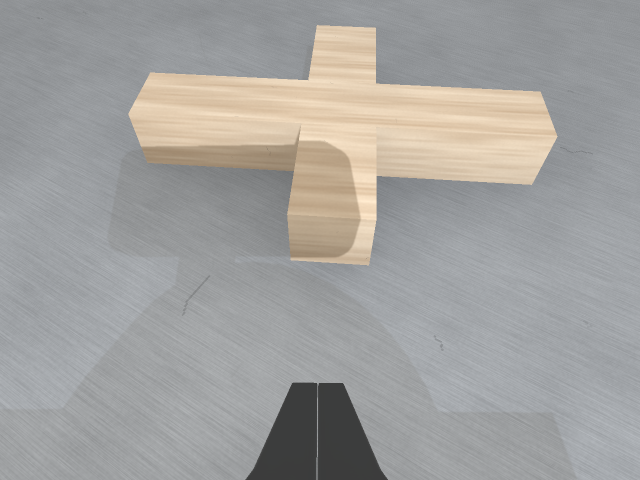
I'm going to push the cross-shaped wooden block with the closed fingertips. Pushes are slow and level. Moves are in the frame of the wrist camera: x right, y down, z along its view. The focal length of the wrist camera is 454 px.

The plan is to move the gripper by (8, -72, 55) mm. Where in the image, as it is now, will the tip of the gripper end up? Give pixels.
(342, 134)

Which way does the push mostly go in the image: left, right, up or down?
up

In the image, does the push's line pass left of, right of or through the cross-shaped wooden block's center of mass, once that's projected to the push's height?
Through it

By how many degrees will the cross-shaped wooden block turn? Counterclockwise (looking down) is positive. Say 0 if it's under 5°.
0
